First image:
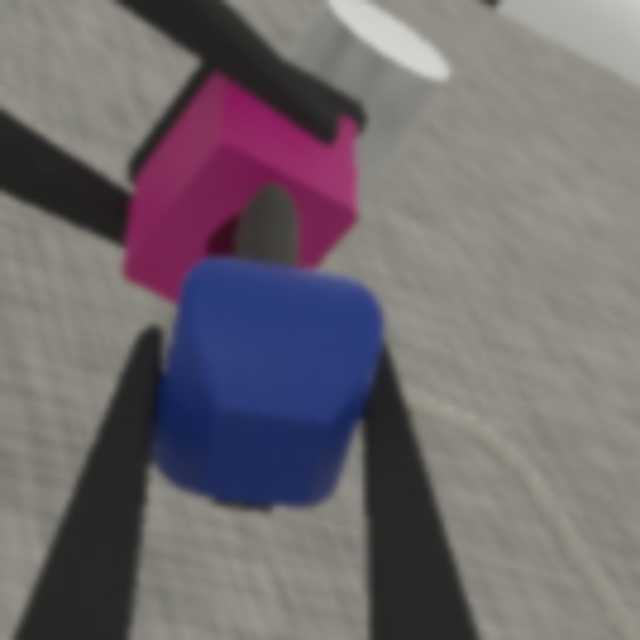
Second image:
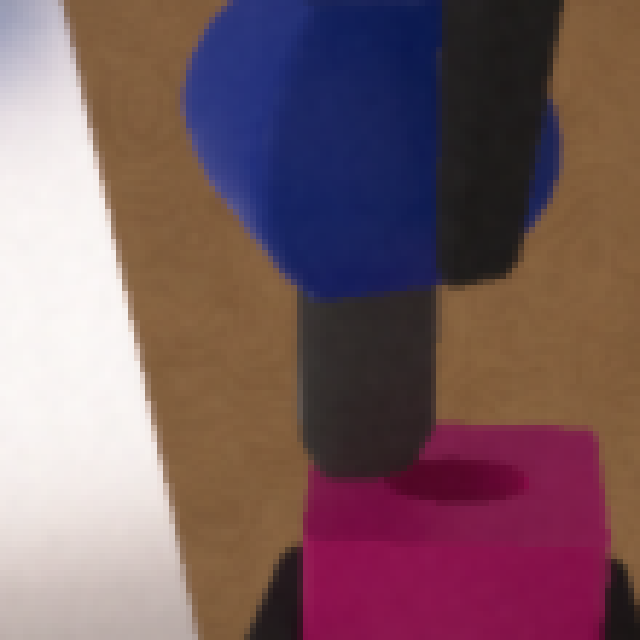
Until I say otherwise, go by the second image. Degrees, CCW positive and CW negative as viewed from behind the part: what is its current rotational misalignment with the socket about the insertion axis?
22°
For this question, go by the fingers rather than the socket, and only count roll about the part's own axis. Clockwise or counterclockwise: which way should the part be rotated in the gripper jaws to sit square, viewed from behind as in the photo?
Counterclockwise
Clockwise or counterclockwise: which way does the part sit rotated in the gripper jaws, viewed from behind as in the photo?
Clockwise
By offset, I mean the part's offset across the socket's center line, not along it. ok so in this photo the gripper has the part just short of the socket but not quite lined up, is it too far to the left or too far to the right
too far to the left
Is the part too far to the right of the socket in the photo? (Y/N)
N
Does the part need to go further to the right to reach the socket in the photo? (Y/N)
Y
